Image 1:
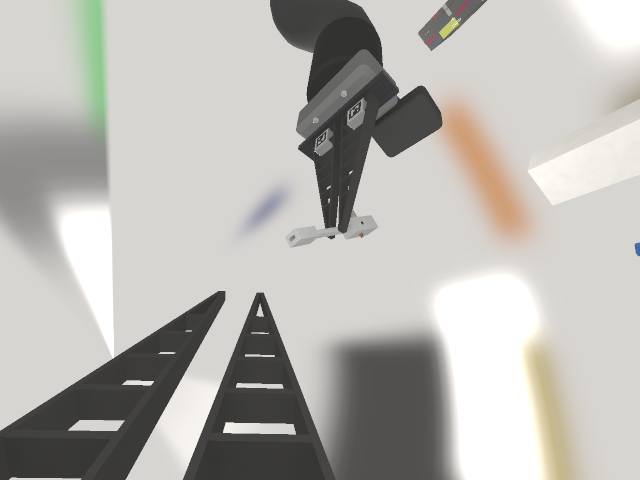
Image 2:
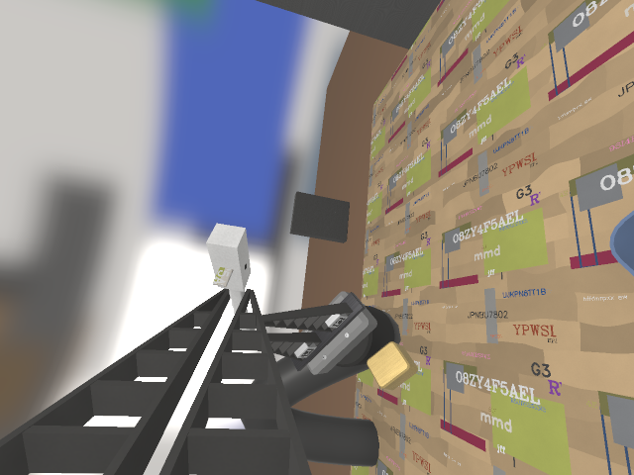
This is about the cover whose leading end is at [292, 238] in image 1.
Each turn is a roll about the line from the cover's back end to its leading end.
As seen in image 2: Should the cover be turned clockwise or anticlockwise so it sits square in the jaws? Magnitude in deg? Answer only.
9° anticlockwise
